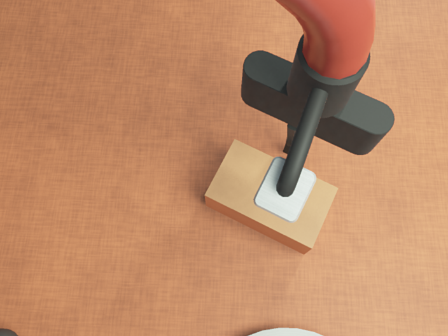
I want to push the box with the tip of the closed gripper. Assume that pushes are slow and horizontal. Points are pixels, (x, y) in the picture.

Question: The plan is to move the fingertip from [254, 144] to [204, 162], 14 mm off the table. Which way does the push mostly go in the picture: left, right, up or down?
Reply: left

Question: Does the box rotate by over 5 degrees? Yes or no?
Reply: Yes
